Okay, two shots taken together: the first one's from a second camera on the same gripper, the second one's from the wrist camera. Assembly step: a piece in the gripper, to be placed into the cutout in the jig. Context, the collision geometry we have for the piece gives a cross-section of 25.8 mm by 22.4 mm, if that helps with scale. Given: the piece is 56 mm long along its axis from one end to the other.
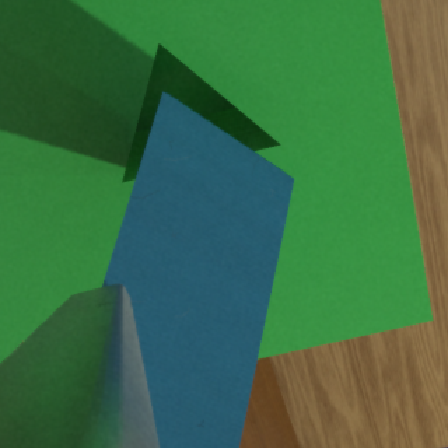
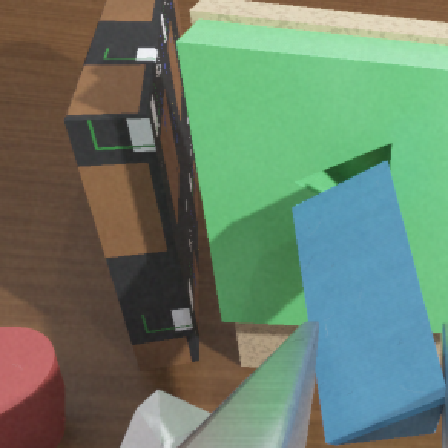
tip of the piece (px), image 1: (202, 148)
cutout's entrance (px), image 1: (187, 126)
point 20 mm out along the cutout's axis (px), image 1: (190, 207)
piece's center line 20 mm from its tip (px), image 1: (170, 263)
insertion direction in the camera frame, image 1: [-0.09, -0.62, 0.78]
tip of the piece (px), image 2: (355, 195)
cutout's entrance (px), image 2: (357, 187)
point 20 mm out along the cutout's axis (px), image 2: (349, 236)
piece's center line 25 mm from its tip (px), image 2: (374, 287)
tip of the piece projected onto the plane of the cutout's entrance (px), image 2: (357, 180)
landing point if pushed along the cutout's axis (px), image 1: (200, 123)
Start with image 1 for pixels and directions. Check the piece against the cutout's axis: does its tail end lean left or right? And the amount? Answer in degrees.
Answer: 15° left
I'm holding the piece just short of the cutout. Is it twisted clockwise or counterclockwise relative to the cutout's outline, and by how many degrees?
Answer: Counterclockwise, 4 degrees.
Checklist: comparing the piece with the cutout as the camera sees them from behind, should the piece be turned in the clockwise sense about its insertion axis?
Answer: Yes
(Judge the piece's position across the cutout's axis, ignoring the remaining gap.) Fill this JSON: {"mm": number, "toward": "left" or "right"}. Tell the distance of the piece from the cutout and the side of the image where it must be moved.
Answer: {"mm": 2.0, "toward": "left"}
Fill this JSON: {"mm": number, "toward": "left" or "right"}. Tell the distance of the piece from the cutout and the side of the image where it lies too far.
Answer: {"mm": 2.0, "toward": "right"}
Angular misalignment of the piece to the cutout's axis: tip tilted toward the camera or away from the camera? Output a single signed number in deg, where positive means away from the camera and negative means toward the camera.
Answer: -20
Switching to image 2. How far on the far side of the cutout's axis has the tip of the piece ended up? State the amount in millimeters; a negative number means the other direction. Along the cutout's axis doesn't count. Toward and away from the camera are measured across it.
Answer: -2.1
